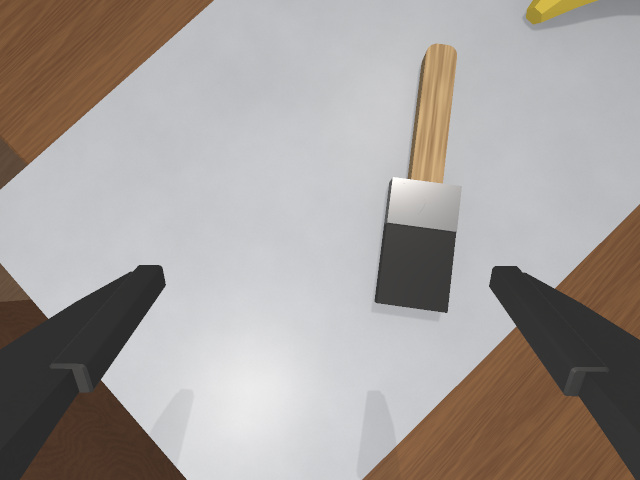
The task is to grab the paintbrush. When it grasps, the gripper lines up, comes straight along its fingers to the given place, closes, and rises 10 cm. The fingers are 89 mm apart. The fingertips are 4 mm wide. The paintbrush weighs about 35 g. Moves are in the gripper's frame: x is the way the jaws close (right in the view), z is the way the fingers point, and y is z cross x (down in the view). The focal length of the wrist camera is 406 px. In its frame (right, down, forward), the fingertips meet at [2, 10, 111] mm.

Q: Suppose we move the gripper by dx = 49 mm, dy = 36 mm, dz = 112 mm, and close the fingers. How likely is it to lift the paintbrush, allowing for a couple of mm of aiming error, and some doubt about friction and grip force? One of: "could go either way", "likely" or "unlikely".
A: could go either way

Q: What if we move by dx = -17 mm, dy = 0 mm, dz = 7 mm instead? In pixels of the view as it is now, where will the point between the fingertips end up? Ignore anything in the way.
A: [269, 263]

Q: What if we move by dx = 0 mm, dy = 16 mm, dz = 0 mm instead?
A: [326, 324]

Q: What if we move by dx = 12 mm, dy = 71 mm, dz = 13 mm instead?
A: [358, 424]

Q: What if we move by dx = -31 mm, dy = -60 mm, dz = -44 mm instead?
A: [54, 8]
